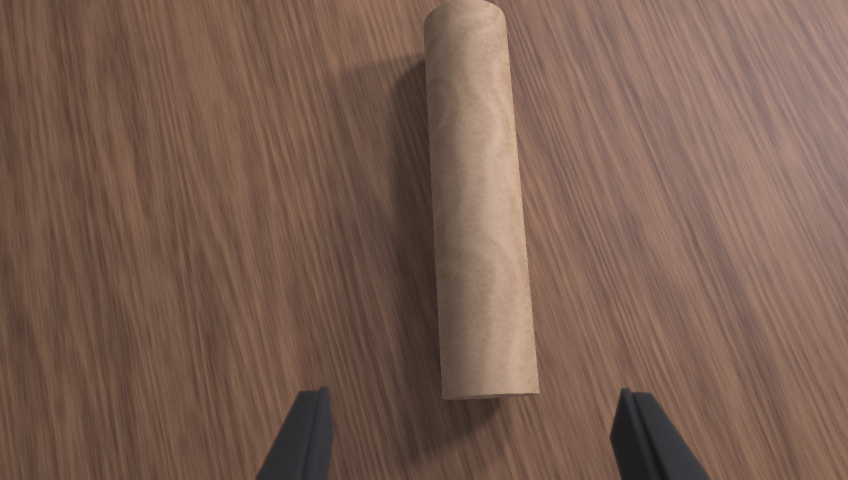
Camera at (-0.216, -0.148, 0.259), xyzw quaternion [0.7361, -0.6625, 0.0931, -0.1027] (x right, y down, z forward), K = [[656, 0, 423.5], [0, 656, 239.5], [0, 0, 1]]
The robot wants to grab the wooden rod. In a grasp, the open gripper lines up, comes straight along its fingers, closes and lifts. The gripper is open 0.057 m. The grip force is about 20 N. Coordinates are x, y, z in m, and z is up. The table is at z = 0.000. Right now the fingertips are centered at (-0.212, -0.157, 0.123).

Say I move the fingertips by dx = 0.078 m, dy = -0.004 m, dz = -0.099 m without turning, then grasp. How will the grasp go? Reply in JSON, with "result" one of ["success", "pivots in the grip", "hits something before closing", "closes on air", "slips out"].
{"result": "success"}

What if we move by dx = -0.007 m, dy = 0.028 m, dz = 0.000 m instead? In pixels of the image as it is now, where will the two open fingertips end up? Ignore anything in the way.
(187, 429) and (472, 431)

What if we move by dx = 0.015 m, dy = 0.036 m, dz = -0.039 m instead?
(226, 341) and (440, 342)
